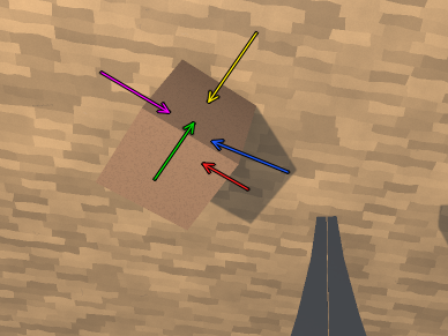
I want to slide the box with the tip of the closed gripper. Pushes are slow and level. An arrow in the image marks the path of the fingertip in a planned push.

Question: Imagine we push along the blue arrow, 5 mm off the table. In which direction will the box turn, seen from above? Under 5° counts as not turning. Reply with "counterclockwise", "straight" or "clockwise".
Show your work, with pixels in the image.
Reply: The push goes from (288, 172) to (212, 141).
In the image, it goes mostly left.
The center of mass is at (184, 139). Projected to the push's height, it's at (197, 116).
The push's line passes below the center of mass.
Pushing left, below the center of mass, turns it clockwise.
Answer: clockwise
